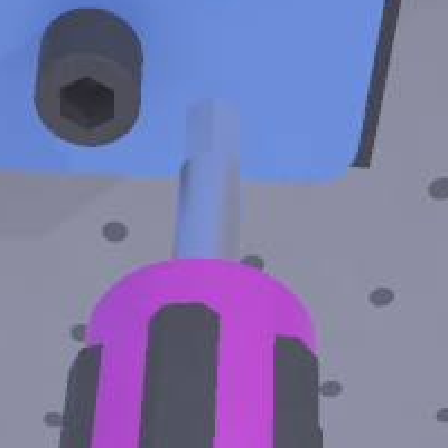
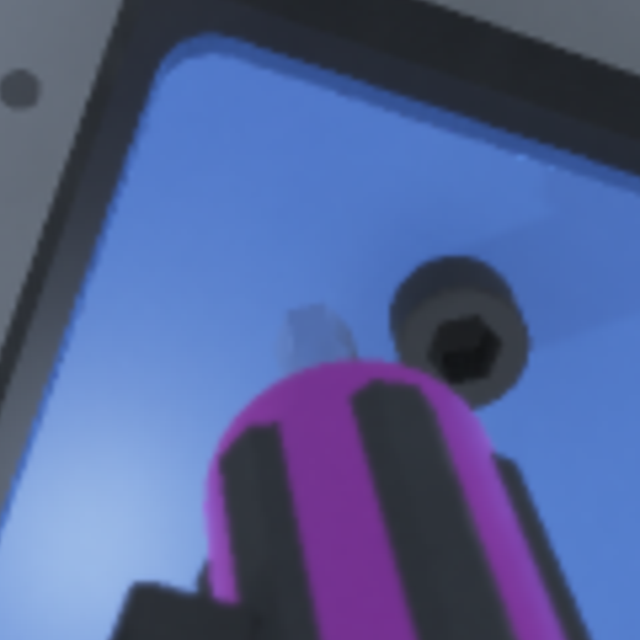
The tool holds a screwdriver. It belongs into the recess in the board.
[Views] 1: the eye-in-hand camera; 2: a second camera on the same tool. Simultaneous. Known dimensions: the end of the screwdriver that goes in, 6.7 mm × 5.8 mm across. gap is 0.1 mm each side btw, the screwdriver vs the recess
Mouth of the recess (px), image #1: (87,103)
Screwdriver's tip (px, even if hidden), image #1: (213,119)
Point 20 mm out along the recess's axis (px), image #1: (76,222)
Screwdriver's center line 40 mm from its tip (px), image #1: (198,387)
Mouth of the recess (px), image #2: (464,350)
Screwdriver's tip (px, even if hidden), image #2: (311,335)
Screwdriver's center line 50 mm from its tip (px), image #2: (376,591)
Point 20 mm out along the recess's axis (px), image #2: (492,434)
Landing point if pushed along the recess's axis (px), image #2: (308,319)
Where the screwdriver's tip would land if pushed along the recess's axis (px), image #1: (214,96)
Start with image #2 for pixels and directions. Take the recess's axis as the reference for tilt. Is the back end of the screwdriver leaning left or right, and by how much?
Right, 2°
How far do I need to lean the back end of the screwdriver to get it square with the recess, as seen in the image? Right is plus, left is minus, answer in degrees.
-2°
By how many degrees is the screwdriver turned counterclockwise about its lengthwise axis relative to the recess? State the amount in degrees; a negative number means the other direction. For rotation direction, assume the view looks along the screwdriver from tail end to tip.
2
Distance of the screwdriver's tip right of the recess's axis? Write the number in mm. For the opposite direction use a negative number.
-13
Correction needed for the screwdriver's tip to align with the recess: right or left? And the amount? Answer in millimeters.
Right, 13 mm
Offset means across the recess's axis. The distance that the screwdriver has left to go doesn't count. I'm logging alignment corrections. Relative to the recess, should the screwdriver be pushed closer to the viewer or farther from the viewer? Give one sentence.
It should be pushed farther from the viewer.
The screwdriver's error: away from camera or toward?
Toward the camera.
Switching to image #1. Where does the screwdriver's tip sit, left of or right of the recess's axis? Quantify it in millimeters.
Right, 14 mm
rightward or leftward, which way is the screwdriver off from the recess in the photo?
rightward
